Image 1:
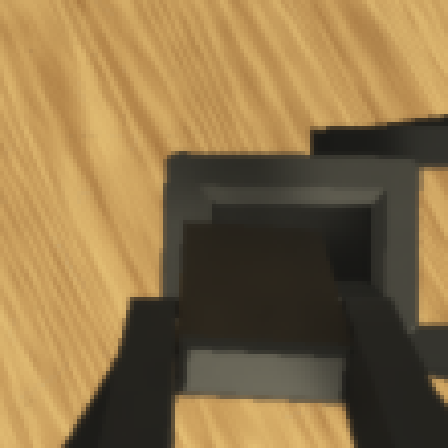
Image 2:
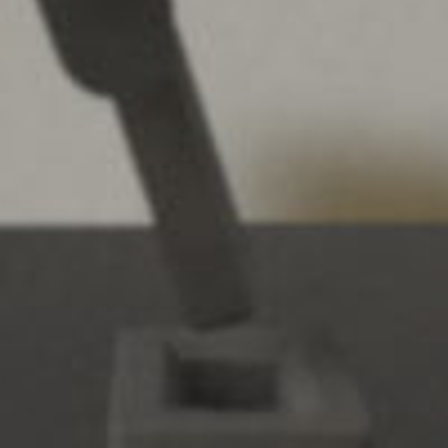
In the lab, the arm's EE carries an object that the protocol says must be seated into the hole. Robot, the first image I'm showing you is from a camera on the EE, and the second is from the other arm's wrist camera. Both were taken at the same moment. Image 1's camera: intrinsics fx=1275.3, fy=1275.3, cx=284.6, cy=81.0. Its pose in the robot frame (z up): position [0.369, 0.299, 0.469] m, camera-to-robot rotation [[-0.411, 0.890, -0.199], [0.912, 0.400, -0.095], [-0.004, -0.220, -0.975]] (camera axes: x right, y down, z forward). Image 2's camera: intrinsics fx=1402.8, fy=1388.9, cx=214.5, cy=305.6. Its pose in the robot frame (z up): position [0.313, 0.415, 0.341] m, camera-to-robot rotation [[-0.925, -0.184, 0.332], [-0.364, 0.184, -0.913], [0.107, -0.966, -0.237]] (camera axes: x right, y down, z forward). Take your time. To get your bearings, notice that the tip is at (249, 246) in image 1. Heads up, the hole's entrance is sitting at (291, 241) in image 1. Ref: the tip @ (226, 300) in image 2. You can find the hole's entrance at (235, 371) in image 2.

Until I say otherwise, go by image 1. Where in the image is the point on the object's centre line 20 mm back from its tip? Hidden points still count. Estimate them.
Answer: (256, 305)
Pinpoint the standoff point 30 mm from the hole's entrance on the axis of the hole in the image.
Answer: (290, 238)
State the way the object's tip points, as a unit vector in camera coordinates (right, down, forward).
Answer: [-0.07, -0.19, 0.98]
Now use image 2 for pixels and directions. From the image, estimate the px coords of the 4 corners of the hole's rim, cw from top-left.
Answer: (181, 342), (280, 343), (297, 405), (183, 404)
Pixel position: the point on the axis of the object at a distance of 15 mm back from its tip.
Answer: (179, 159)
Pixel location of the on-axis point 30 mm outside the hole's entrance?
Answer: (243, 57)
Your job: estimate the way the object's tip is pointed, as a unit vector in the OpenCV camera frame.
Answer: [0.30, 0.90, 0.31]
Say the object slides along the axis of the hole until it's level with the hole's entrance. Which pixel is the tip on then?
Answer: (224, 357)
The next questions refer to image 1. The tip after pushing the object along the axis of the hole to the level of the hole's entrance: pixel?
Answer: (251, 247)
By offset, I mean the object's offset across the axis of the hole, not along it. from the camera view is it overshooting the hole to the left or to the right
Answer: to the left
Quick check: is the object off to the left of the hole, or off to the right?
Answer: It's off to the left.
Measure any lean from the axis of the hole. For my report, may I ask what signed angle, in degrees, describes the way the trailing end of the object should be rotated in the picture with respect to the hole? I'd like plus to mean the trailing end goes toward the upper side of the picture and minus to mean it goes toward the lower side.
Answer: +19°
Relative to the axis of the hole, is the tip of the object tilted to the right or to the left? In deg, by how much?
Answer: Left, 4°
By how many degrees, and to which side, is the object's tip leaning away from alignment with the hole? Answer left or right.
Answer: 4 degrees, left
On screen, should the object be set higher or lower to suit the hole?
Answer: higher
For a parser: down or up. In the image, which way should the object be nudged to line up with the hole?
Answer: up
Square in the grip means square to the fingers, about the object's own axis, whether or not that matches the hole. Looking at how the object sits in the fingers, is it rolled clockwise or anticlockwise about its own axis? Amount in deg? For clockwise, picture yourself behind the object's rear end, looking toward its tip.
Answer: Clockwise, 4°
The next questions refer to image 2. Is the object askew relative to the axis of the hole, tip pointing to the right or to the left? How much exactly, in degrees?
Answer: Right, 19°
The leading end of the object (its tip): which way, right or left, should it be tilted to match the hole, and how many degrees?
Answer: Left, 19°
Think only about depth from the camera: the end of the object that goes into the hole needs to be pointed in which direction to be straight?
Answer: Toward the camera
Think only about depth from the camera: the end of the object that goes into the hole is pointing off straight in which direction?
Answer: Away from the camera
